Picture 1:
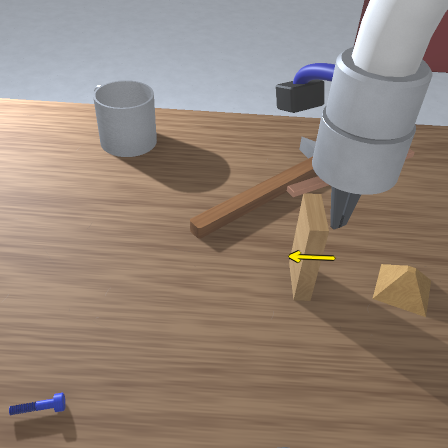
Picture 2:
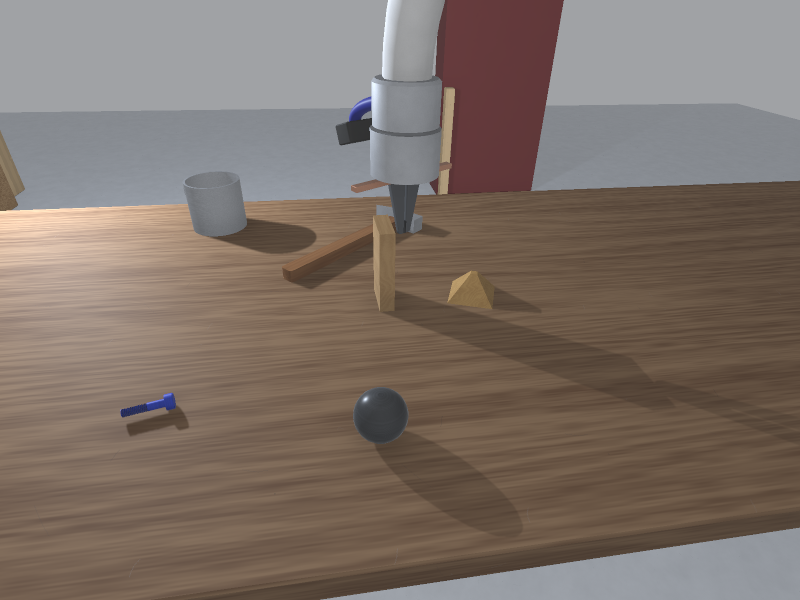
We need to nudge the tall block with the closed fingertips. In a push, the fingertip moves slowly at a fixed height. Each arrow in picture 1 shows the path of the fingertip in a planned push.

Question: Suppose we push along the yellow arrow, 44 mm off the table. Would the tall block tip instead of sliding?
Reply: Yes
